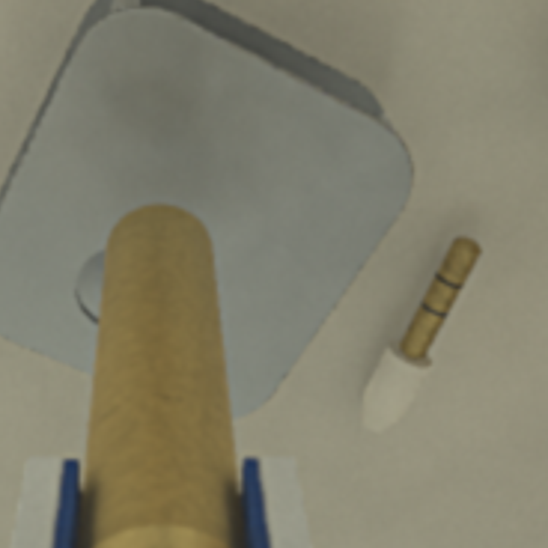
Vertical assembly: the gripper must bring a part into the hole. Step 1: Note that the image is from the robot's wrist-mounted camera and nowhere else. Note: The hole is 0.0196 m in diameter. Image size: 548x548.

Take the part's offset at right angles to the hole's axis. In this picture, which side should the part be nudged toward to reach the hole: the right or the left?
It should be nudged toward the left.
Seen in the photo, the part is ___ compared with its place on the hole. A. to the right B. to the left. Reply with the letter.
A
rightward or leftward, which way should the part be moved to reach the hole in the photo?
leftward
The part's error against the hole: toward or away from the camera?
Toward
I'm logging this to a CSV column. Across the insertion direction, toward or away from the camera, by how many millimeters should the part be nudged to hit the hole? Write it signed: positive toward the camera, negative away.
-19
